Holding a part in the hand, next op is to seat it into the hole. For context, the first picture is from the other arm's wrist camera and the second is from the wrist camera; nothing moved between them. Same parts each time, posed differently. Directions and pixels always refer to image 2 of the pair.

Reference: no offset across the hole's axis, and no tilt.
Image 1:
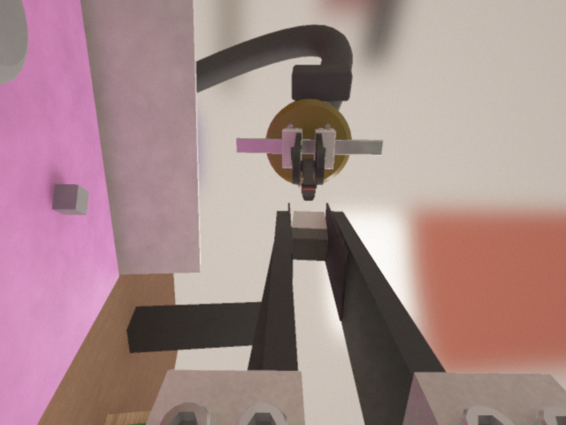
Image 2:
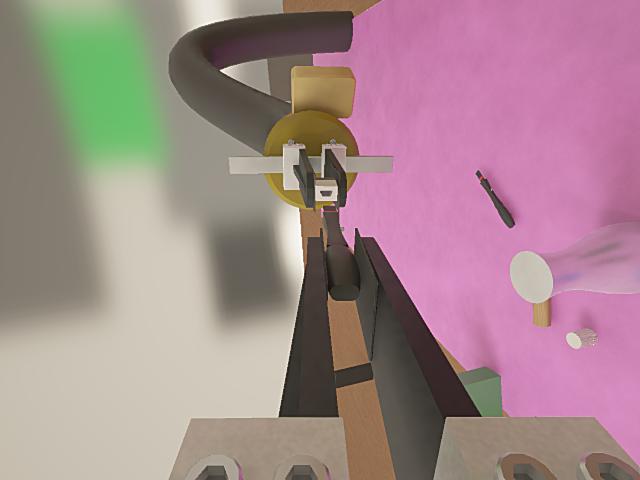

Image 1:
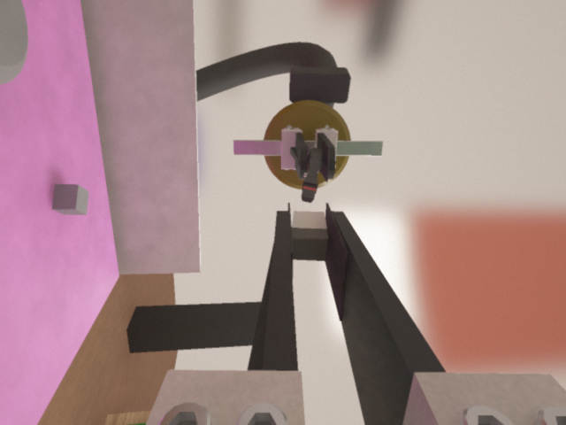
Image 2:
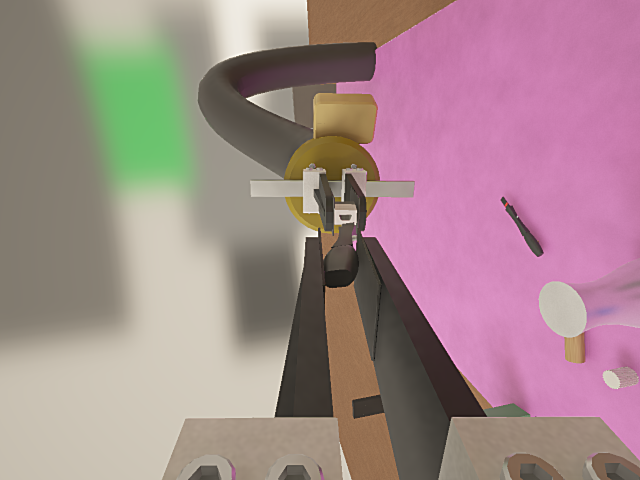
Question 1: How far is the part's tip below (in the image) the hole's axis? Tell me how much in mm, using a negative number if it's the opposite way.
-1

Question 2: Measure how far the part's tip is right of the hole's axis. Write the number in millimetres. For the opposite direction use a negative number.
1

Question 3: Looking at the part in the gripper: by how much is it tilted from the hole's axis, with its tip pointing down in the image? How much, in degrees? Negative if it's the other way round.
5

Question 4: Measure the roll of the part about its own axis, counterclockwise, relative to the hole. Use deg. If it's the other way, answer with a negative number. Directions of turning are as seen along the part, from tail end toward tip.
10
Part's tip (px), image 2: (348, 225)
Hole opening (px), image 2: (345, 217)
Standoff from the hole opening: 21 mm

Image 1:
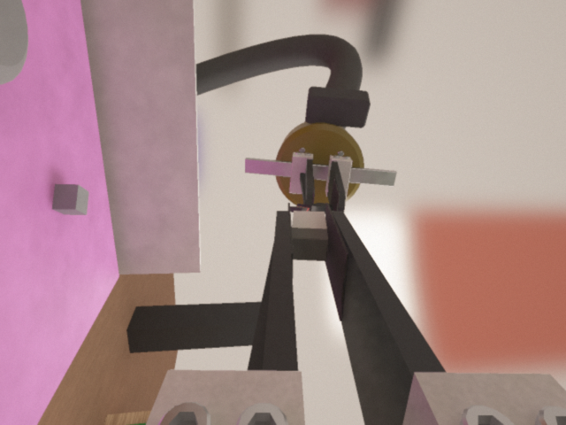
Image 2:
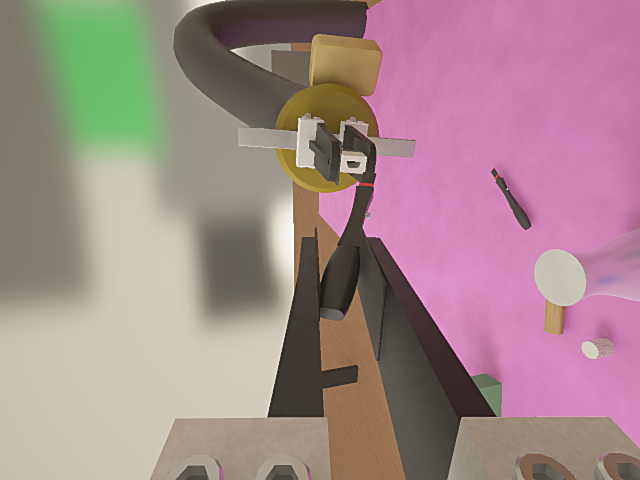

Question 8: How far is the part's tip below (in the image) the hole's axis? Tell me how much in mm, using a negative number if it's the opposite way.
2

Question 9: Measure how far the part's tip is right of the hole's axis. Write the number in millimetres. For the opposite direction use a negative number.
5

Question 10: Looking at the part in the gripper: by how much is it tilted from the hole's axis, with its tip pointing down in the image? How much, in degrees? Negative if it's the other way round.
-18

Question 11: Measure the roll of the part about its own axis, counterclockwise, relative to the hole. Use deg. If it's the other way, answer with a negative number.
4
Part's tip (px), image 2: (369, 174)
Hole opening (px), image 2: (353, 164)
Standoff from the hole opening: 16 mm

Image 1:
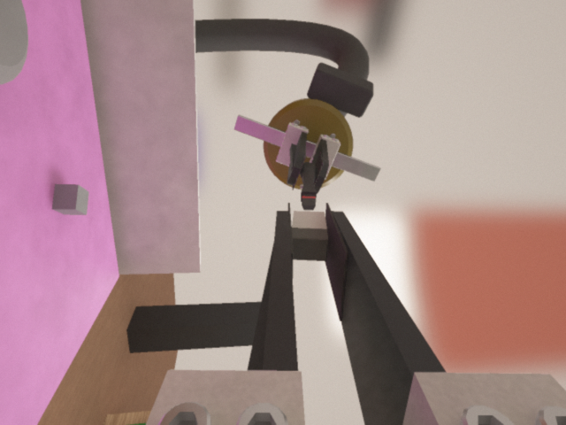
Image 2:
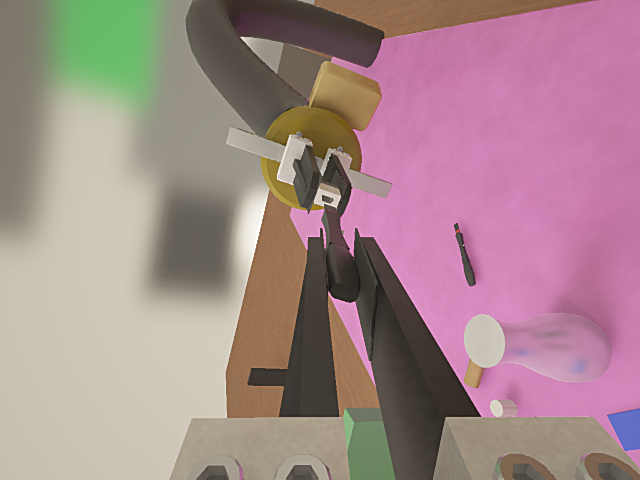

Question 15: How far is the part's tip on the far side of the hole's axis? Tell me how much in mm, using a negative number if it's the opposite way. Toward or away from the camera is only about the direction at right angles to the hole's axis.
0

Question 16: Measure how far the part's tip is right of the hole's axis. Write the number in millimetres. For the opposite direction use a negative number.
0

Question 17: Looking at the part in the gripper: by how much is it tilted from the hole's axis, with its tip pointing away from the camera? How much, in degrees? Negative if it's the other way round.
0

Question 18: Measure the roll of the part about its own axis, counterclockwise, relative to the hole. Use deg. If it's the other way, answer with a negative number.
0
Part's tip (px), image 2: (329, 207)
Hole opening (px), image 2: (327, 199)
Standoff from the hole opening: 15 mm

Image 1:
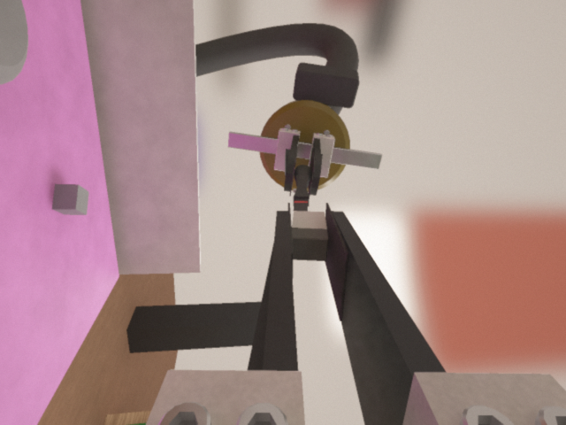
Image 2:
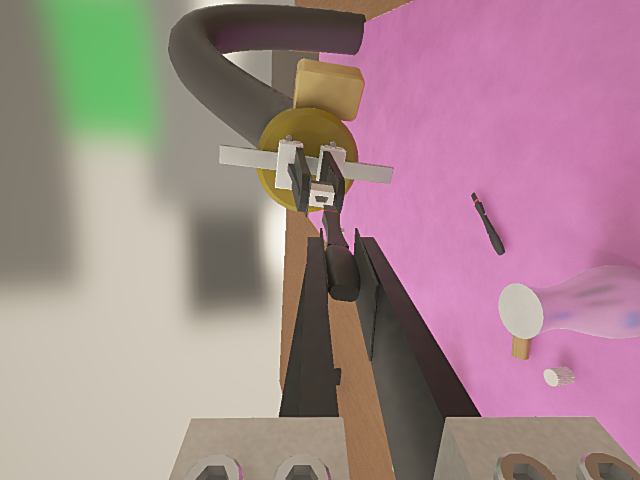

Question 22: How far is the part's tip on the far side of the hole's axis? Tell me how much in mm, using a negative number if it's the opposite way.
2

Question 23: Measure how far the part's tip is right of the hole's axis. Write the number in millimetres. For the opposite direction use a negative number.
3

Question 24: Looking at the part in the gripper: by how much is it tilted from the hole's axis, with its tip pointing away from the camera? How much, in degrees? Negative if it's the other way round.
0

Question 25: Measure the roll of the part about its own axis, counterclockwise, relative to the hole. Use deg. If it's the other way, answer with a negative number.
-1
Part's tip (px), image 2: (329, 207)
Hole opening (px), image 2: (321, 199)
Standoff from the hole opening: 10 mm

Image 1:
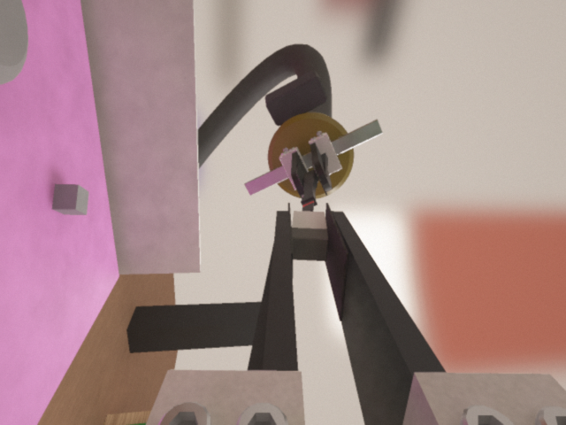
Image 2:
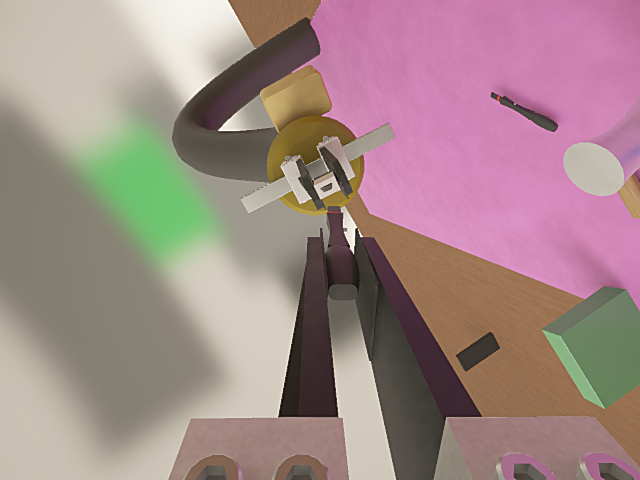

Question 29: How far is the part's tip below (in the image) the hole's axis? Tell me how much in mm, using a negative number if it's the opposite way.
6

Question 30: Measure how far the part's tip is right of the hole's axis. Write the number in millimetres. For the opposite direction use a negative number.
3

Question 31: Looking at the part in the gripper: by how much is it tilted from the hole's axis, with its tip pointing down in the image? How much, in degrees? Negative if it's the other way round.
-2

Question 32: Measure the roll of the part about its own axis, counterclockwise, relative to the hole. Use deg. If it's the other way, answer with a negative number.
-27
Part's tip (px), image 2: (333, 208)
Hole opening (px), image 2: (327, 187)
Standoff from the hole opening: 24 mm
